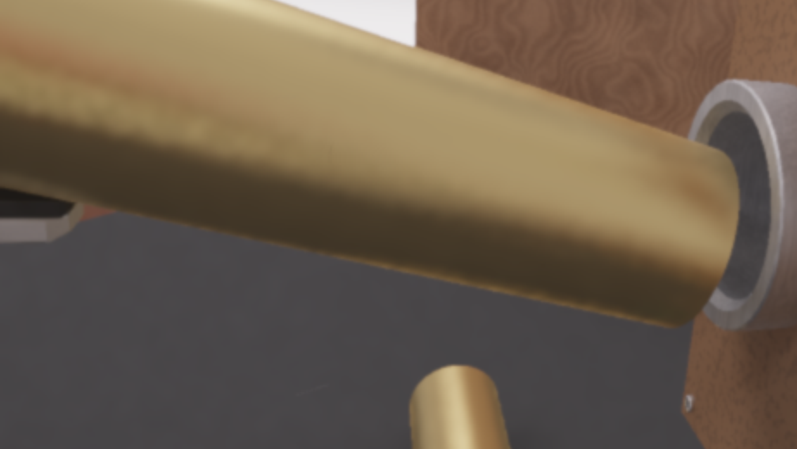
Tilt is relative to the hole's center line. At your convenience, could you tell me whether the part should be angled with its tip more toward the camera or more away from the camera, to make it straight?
Toward
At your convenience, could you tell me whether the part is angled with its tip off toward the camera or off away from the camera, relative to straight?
Away
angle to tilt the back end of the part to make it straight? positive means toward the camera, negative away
-5°
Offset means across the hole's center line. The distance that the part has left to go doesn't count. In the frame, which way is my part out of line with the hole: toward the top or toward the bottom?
bottom
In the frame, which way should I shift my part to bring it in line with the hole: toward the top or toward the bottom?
top
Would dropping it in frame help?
No
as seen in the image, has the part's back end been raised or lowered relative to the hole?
it's been raised.
